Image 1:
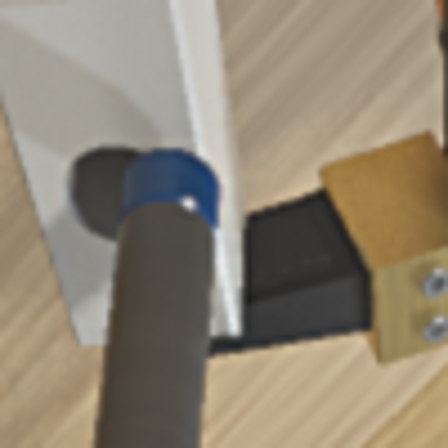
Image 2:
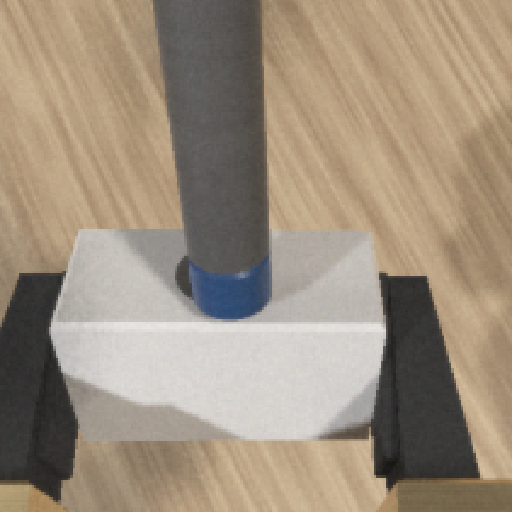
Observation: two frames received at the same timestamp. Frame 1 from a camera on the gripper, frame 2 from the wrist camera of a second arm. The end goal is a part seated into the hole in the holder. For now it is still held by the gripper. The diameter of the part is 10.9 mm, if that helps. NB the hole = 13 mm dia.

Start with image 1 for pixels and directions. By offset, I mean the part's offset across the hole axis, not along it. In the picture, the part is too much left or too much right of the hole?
Too much right

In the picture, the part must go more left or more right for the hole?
More left

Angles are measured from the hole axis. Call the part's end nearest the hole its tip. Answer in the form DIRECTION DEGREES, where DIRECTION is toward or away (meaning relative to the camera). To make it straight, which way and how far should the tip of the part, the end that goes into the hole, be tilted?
away 2

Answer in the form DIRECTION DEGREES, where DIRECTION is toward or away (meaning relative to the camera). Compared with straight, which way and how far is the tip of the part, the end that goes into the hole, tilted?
toward 2

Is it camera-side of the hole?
Yes.

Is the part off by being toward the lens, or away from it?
Toward the lens, 4 mm.
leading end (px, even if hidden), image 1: (173, 182)
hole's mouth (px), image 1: (119, 195)
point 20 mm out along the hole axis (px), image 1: (106, 323)
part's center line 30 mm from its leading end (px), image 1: (152, 391)
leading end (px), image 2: (233, 297)
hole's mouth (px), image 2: (219, 273)
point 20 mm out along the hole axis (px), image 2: (211, 157)
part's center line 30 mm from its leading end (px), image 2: (215, 99)
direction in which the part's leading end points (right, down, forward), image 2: [0.00, 0.73, 0.69]
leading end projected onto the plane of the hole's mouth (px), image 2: (233, 306)
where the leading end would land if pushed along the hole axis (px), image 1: (174, 172)

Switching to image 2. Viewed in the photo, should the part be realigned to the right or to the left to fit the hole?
Left

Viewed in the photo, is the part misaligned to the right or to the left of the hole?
Right
